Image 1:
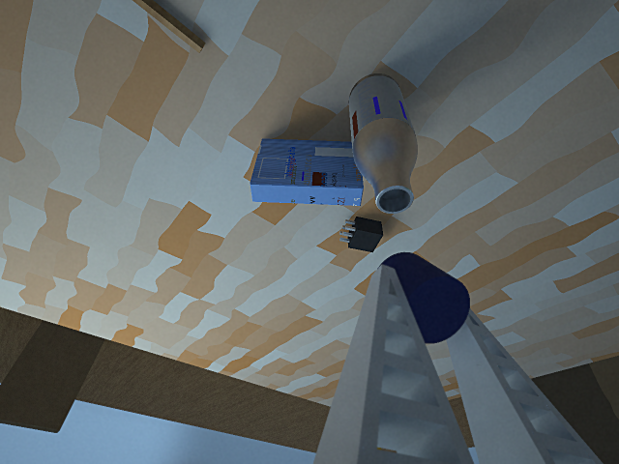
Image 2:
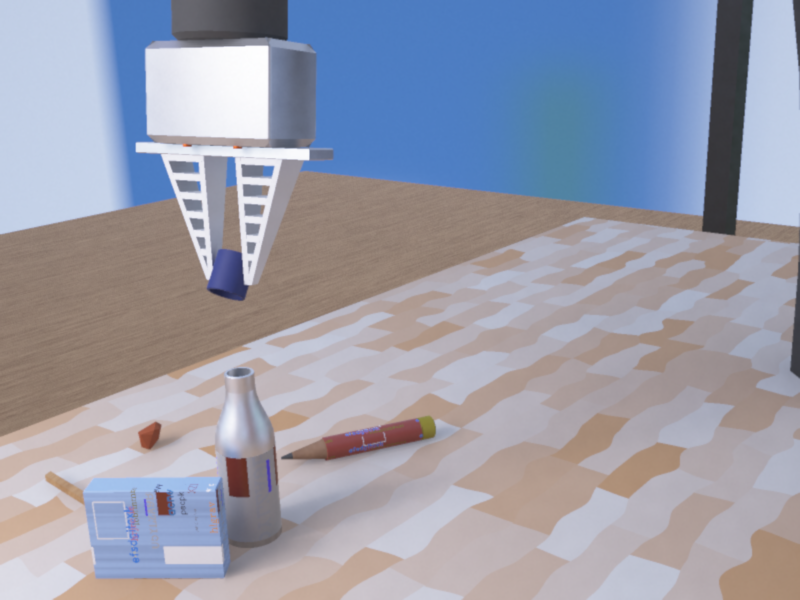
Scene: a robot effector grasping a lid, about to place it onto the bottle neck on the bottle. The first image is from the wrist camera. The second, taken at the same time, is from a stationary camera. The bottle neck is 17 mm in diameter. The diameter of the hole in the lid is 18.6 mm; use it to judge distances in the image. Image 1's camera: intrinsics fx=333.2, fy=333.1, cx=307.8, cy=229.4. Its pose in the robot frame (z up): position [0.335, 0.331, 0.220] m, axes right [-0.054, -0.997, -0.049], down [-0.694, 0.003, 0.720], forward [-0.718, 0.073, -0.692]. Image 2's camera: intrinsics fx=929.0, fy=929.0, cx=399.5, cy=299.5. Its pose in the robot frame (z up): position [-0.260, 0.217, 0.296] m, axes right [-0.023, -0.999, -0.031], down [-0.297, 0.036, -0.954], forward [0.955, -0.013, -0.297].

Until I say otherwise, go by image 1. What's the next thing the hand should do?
Swing the lid's rear end 23.2° to the left and 26.4° away from the viewer, pivoting on its leading end. Move the lid 3.4 mm to the right and 2.8 mm away from the viewer. Then guide it straight on.
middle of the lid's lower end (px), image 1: (400, 280)
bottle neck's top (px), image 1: (394, 200)
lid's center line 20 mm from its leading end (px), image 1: (432, 306)
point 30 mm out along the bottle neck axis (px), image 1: (404, 250)
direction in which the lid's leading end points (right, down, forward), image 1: [-0.21, -0.25, 0.95]
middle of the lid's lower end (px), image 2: (225, 294)
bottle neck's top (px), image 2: (239, 372)
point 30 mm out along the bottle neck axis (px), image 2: (234, 322)
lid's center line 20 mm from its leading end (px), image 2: (235, 260)
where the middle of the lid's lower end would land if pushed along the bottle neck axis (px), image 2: (232, 371)
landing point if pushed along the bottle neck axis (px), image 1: (386, 197)
